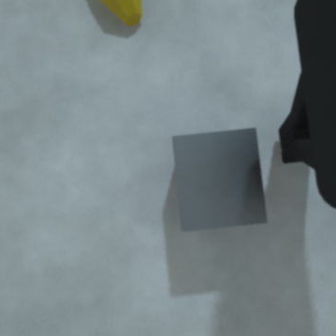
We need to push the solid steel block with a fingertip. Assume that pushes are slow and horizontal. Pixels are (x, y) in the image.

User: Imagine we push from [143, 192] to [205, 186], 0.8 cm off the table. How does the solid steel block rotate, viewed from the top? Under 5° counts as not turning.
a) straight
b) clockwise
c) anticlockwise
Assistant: a
